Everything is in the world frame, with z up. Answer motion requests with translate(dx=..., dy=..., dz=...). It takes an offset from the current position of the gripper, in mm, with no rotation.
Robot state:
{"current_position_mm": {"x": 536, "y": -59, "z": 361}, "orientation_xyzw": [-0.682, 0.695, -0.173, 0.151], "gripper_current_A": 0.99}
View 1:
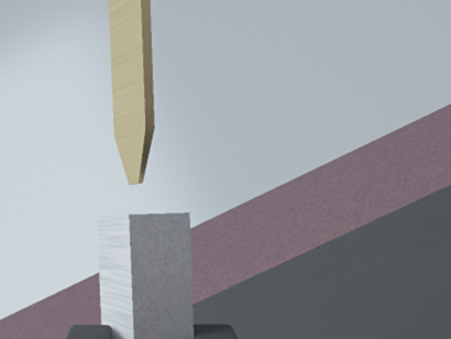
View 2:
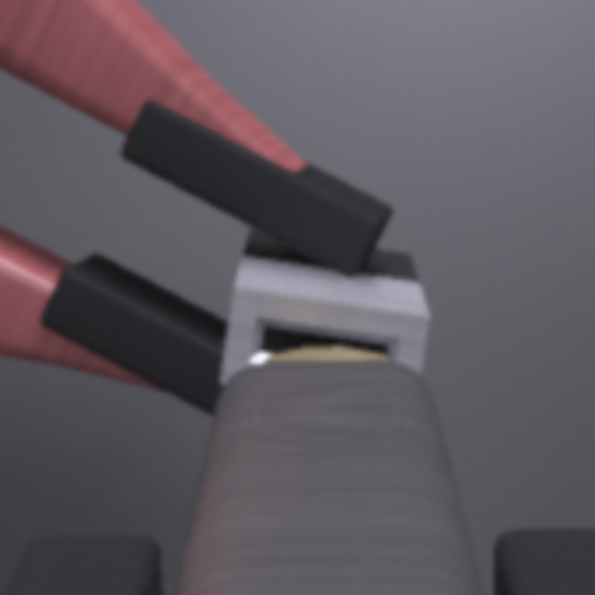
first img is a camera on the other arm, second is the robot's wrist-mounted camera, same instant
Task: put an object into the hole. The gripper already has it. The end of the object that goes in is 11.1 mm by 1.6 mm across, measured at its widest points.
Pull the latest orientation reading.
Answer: [-0.682, 0.695, -0.173, 0.151]
